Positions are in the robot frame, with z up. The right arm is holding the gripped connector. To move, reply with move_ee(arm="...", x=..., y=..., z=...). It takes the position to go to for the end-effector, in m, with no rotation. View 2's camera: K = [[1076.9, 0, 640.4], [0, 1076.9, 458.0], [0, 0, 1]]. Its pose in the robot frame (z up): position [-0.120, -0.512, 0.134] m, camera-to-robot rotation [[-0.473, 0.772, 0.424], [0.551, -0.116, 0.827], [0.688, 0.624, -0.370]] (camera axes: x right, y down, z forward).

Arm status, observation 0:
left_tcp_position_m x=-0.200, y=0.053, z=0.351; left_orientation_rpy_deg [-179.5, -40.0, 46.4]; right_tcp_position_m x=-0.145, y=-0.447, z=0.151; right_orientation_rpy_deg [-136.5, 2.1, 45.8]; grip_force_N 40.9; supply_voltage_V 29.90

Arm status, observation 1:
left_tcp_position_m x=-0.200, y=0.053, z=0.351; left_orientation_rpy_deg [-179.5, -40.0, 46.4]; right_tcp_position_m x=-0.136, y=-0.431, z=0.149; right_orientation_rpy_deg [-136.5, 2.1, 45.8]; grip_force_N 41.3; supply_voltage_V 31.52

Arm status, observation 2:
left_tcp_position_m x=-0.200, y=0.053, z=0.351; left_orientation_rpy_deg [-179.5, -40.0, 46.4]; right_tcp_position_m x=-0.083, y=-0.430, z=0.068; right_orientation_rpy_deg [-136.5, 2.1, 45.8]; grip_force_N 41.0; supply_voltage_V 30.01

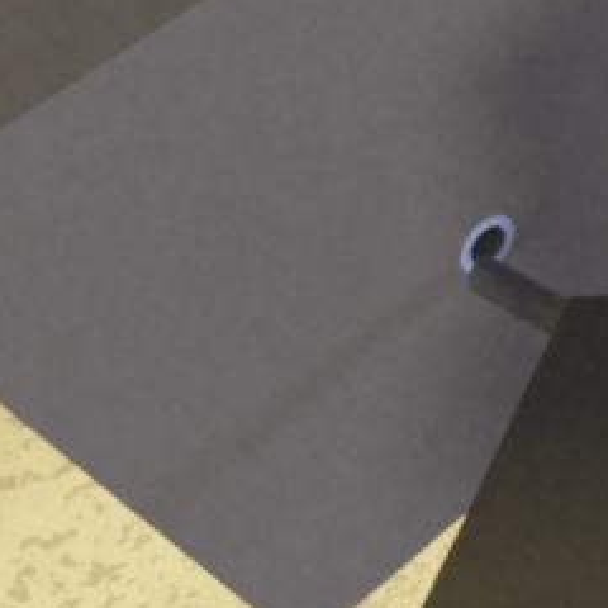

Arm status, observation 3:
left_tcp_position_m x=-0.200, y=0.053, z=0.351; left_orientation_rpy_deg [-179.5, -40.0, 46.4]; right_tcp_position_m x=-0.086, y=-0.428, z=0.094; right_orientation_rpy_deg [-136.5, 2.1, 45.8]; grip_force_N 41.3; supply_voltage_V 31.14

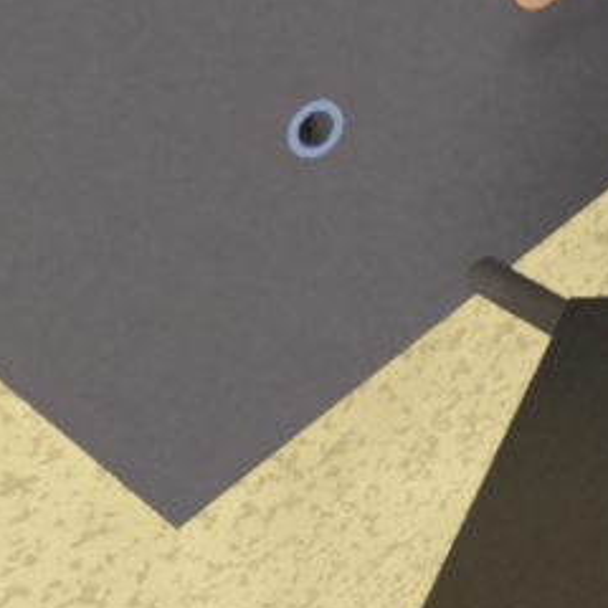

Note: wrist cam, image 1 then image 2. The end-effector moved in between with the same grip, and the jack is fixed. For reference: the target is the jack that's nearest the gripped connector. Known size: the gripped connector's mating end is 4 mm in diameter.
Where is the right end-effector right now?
x=-0.086, y=-0.428, z=0.094
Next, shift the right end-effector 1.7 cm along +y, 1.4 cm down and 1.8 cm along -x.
move_ee(arm="right", x=-0.104, y=-0.411, z=0.080)
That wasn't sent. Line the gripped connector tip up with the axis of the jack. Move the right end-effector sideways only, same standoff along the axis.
move_ee(arm="right", x=-0.086, y=-0.428, z=0.094)
